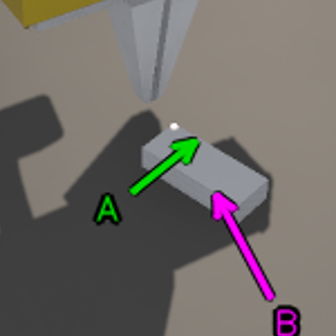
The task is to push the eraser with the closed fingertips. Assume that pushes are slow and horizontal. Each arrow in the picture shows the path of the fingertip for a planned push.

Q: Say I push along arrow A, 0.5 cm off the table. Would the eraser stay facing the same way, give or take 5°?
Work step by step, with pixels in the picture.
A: The push goes from (133, 190) to (194, 142).
In the picture, it goes mostly right.
The center of mass is at (203, 172).
The push's line passes above the center of mass.
Pushing right, above the center of mass, turns it clockwise.
Answer: No.
